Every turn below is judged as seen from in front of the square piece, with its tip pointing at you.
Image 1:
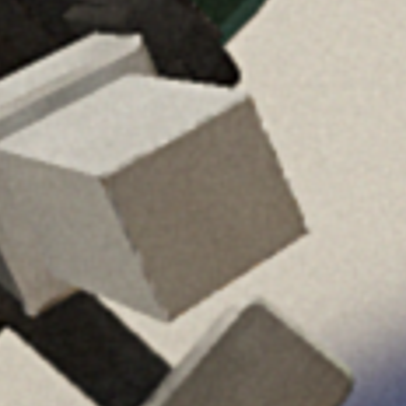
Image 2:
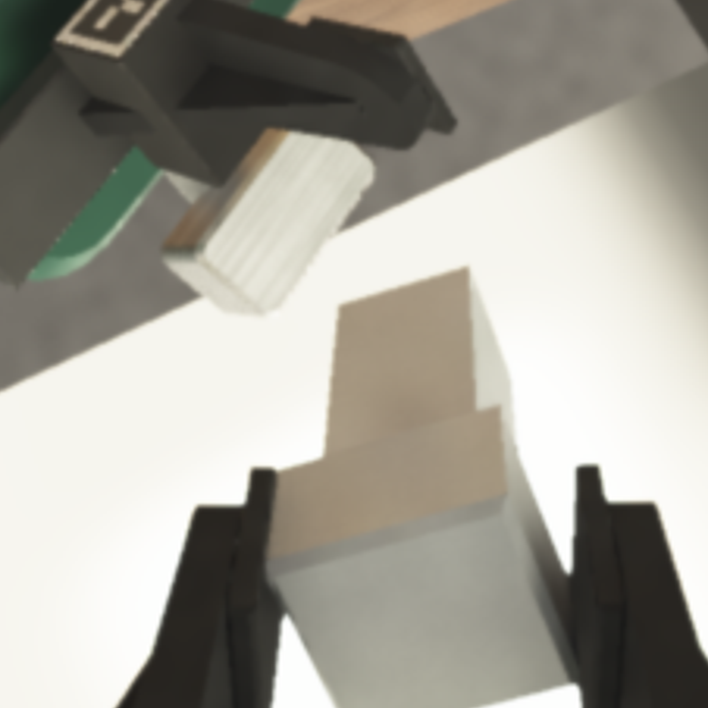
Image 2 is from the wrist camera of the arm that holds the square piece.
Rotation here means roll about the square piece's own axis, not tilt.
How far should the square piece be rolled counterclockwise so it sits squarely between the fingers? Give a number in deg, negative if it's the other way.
19.0
